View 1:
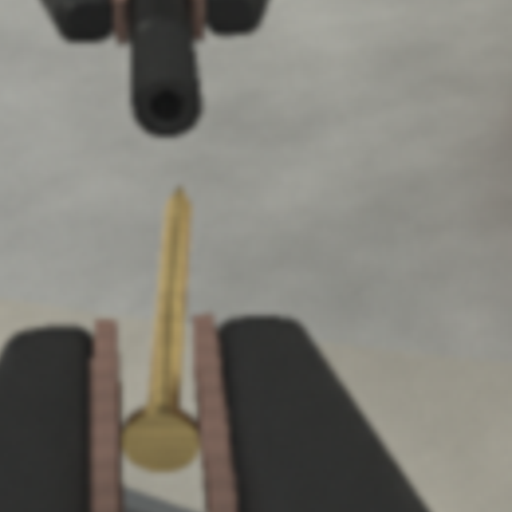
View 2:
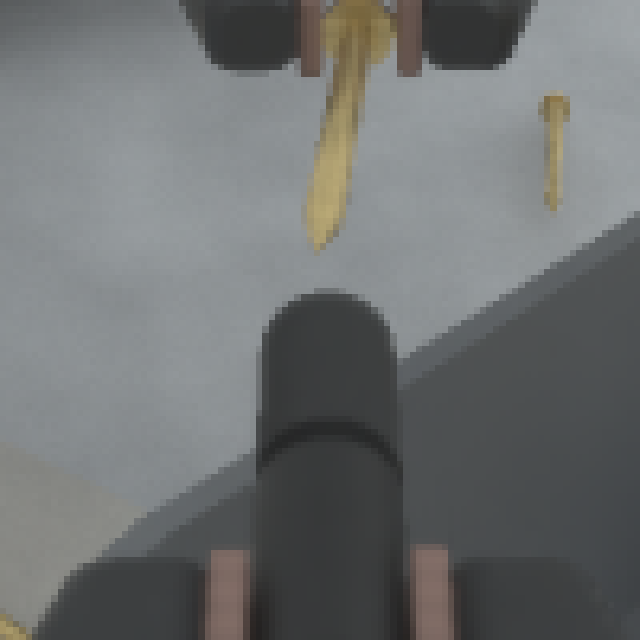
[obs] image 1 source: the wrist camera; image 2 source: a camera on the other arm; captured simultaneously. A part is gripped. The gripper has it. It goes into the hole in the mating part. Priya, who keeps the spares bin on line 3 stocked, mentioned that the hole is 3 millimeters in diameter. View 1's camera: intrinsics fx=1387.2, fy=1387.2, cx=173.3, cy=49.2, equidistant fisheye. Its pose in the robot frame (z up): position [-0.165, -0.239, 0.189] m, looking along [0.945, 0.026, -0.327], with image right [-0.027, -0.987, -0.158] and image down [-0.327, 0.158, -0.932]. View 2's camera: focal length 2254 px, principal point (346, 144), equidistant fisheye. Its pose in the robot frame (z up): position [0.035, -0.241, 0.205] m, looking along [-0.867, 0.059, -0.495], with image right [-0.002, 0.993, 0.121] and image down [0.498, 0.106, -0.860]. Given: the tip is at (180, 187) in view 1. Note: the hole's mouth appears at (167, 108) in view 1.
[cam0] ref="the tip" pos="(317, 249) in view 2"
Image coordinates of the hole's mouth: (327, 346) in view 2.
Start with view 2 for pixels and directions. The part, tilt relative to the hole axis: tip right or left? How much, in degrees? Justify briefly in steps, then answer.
Tip at (317, 249)
30 mm back along its center line: (357, 36)
If it were straight, that would be at (318, 35)
The difference has a component of 39.2 px right
At about 15.59 px/mm, that's 39.2 / 15.59 = 2.5 mm
Its back end leans asin(2.5 / 30) = 5° that way, so its tip points left
So: Left, 5°

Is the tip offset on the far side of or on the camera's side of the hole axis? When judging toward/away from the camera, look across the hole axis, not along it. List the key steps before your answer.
View 2: tip at (317, 249), hole at (327, 346)
View 1: tip at (180, 187), hole at (167, 108)
Let g be the gap along the axis, d the offset away from view 2's camera, and s the offset to the right in view 2
s ≈ -0.5 mm
In view 2 it looks 5.0 mm out along the axis: 0.5 g - 0.87 d = 5.0
In view 1 it looks 6.4 mm out along the axis: 0.45 g + 0.89 d - 0.03 s = 6.4
Solving: g = 12.0 mm, d = 1.1 mm
So: Far side

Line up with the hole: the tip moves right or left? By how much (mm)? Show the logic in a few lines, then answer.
Tip at (317, 249), hole at (327, 346)
Gap along the axis ≈ 12.0 mm
Pushed straight in, it lands at (316, 365)
Its miss has a component of 11.0 px left
Scale that way ≈ 21.17 px/mm
Offset = 11.0 / 21.17 = 0.5 mm
So: Right, 0.5 mm
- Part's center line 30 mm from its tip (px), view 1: (161, 431)
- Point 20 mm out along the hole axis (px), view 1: (177, 229)
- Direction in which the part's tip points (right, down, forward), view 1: [0.04, -0.42, 0.91]
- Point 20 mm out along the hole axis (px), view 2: (327, 165)
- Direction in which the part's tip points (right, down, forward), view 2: [-0.07, 0.41, -0.91]
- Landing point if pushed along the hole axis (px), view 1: (173, 119)

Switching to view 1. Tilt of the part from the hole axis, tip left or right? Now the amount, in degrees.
Right, 5°

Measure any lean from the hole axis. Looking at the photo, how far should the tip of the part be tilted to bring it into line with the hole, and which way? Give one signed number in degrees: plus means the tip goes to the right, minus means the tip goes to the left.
-5°
